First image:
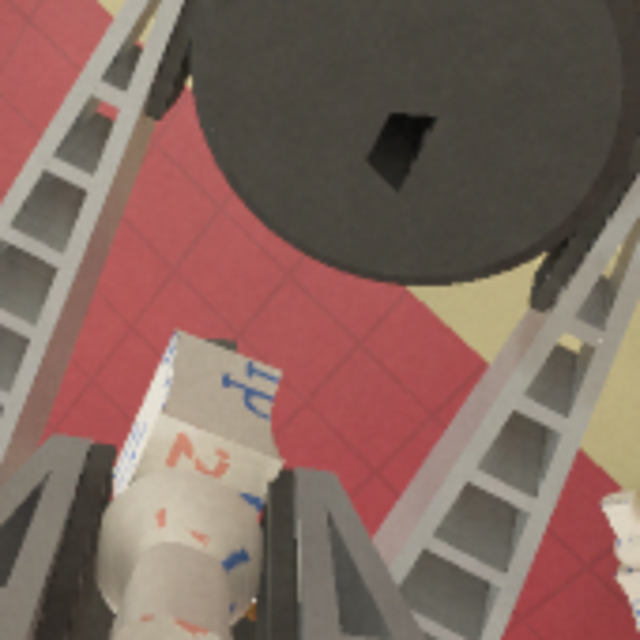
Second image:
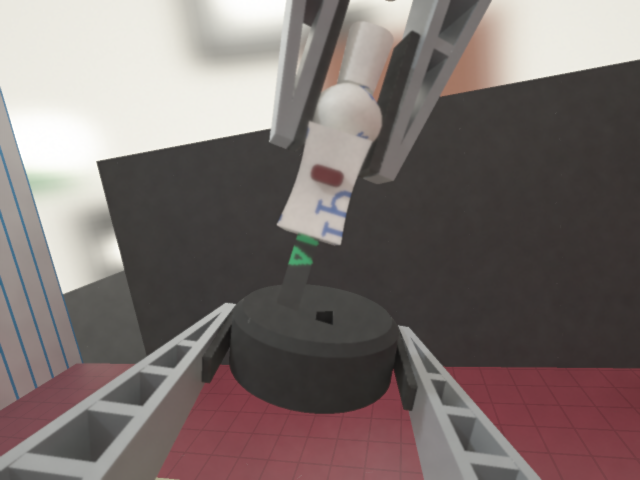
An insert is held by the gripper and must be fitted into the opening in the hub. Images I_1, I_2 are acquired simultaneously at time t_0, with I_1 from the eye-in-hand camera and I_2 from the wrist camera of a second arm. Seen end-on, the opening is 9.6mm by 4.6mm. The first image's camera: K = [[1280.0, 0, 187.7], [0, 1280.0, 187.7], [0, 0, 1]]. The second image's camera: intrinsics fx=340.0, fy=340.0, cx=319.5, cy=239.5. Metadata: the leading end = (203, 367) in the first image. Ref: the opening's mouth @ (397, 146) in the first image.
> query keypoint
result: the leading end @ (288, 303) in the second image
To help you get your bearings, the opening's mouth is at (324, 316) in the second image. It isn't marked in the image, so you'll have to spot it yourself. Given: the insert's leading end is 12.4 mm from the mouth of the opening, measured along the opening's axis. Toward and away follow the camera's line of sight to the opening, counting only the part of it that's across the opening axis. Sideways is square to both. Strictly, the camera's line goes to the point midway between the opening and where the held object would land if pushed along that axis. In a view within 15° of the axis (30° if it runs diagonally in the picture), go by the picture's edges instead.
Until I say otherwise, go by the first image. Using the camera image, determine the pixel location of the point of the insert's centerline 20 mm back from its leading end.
(191, 459)
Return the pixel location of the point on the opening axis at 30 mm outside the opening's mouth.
(341, 271)
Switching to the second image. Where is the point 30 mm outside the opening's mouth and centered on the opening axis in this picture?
(339, 203)
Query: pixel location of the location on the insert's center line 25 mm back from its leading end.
(328, 173)
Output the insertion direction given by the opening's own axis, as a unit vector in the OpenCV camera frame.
[-0.12, 0.98, 0.17]
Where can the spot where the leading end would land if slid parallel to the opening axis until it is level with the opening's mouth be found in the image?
(281, 365)
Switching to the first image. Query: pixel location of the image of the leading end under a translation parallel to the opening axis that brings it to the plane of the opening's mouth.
(235, 312)
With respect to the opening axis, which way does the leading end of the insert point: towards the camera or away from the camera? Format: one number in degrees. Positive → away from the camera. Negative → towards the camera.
11.6
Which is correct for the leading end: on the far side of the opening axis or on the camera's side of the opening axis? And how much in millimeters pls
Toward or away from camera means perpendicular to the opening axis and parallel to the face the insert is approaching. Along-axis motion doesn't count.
26.7 mm to the far side
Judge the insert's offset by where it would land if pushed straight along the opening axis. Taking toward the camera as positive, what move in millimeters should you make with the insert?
26.7 mm
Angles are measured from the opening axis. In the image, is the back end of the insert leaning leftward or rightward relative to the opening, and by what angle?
Rightward, 9.7°
